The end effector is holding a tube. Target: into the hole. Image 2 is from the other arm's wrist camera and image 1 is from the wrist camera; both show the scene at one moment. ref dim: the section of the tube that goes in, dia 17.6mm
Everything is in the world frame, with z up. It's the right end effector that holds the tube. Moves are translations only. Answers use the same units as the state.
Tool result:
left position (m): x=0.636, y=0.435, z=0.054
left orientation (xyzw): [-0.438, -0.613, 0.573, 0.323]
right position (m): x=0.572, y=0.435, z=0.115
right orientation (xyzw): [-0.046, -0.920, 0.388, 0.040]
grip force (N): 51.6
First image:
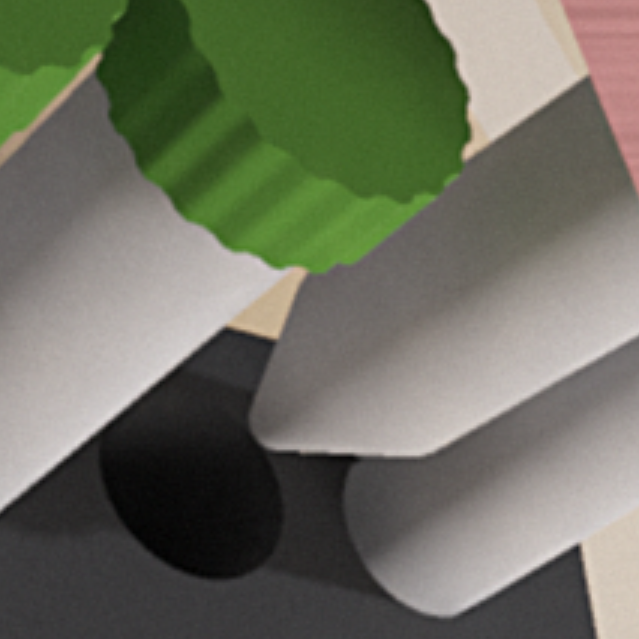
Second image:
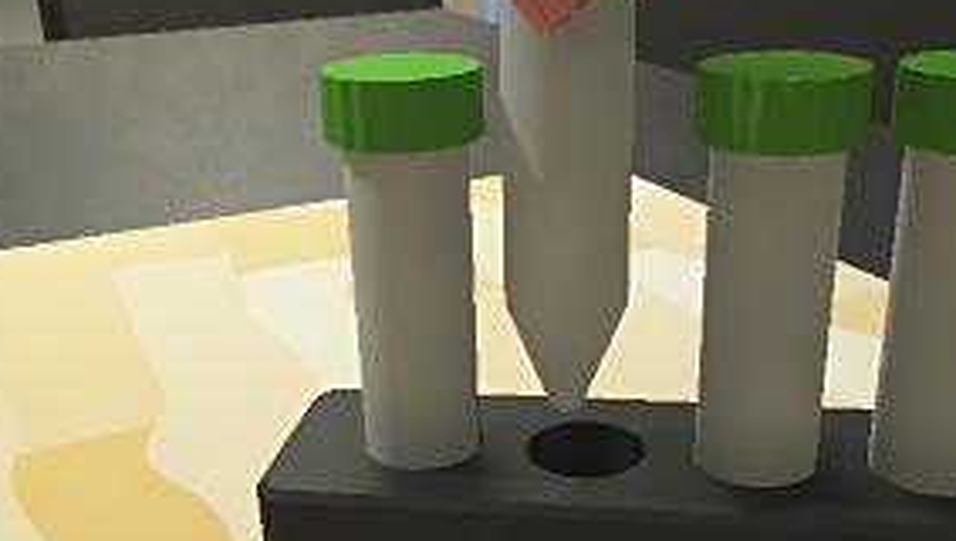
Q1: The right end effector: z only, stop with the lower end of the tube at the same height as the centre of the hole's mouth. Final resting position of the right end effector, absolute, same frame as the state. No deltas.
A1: x=0.572, y=0.435, z=0.107

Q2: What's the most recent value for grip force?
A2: 51.6 N

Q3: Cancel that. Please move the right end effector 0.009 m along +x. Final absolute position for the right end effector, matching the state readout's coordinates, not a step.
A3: x=0.581, y=0.435, z=0.115
